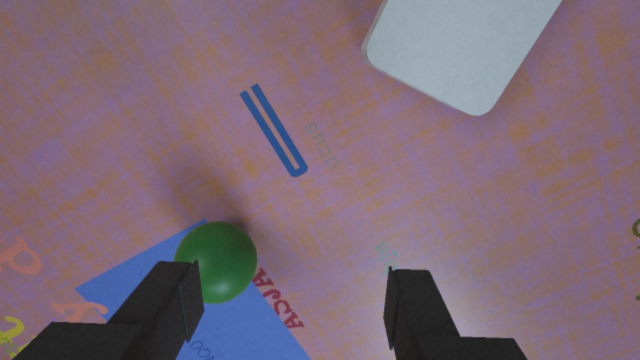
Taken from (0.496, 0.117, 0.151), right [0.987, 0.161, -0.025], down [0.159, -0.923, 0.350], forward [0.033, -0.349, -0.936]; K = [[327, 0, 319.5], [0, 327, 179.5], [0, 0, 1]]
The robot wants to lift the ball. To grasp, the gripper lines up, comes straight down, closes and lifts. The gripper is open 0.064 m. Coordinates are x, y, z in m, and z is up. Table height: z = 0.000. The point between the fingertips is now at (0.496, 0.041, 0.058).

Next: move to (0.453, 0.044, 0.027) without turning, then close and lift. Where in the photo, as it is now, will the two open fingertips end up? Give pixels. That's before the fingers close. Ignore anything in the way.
(128, 218) and (276, 223)

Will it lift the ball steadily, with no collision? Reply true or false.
false
